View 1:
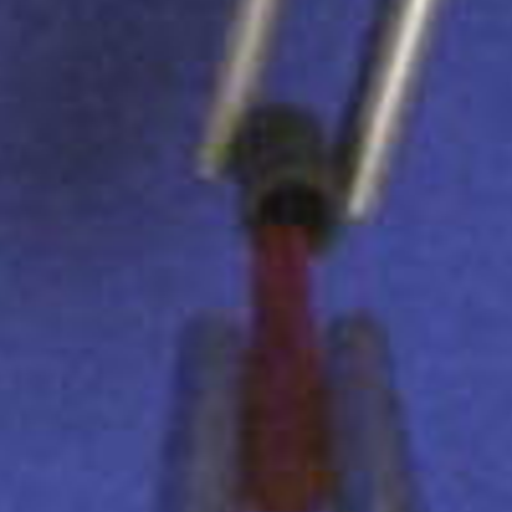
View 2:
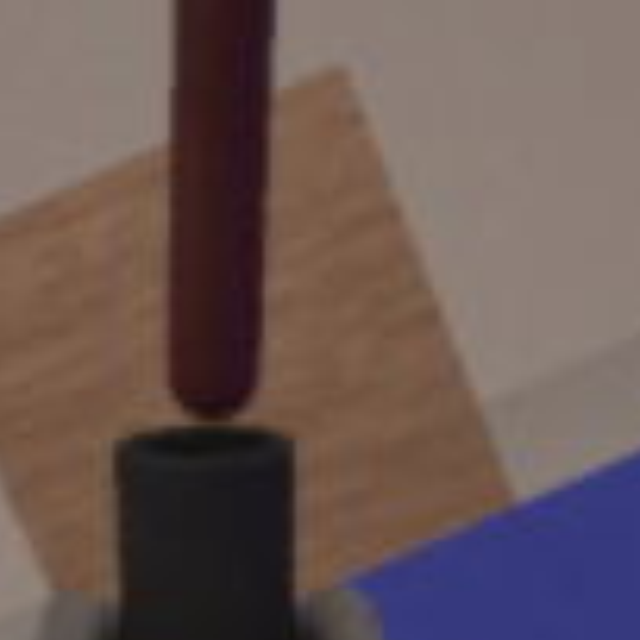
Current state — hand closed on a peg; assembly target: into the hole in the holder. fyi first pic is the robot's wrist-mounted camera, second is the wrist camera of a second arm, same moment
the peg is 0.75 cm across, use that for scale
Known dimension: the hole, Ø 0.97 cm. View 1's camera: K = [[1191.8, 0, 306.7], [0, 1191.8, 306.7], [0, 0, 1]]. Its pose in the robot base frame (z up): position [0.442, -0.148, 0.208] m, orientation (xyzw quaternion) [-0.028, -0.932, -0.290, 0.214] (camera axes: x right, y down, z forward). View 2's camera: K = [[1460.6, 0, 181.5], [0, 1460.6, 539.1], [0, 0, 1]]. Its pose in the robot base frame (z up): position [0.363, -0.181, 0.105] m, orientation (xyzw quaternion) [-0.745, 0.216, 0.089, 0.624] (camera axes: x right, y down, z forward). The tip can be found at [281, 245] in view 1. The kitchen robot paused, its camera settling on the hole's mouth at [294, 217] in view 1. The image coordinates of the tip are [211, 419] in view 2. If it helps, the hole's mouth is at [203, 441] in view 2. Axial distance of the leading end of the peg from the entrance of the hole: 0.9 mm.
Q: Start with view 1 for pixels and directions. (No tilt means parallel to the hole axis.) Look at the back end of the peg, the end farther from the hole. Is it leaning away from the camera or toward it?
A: Toward it
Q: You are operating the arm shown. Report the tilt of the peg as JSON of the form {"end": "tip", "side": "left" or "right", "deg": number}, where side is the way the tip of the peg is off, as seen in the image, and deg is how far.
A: {"end": "tip", "side": "right", "deg": 2}
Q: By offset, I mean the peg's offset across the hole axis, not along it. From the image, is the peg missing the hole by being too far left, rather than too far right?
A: Yes
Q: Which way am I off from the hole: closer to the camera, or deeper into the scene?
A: Deeper into the scene.
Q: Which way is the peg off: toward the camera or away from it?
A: Away from the camera, 3 mm.
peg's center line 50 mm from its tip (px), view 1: [287, 443]
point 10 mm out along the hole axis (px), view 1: [299, 248]
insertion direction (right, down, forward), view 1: [-0.07, -0.44, 0.90]
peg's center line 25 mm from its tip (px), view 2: [221, 86]
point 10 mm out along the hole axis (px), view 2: [200, 309]
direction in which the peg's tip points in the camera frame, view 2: [-0.02, 0.96, 0.29]
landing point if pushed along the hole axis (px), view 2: [211, 431]
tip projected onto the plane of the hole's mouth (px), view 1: [281, 242]
